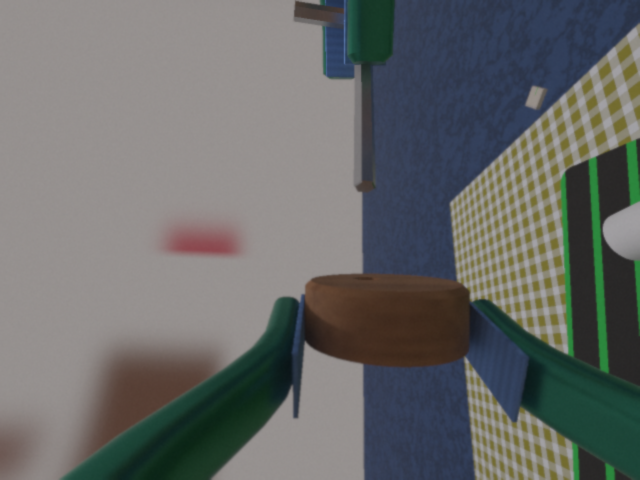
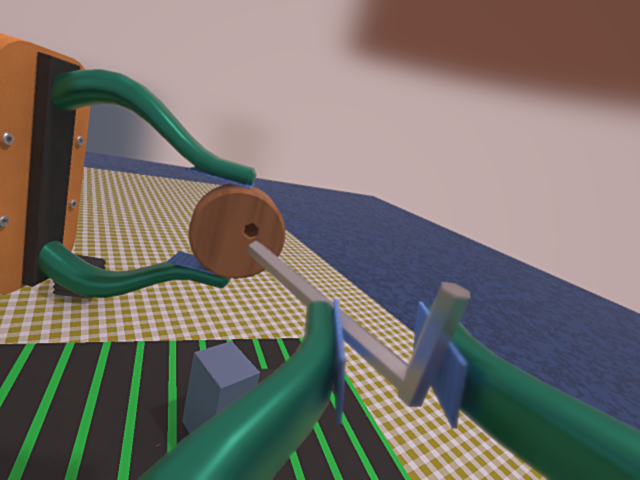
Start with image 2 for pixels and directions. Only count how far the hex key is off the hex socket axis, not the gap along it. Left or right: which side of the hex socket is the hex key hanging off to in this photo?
left
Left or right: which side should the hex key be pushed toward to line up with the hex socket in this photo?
right
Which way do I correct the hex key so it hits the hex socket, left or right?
right
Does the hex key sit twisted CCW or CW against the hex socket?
It sits twisted 7° CCW.
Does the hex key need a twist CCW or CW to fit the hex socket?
It needs a 7° twist CW.
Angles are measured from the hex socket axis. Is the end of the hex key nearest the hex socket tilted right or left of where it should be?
left
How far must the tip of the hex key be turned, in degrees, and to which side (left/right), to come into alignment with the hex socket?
21 degrees, right
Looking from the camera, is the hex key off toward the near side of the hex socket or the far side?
Near side
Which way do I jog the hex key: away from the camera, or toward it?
away
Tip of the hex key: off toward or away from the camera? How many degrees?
Toward, 15°
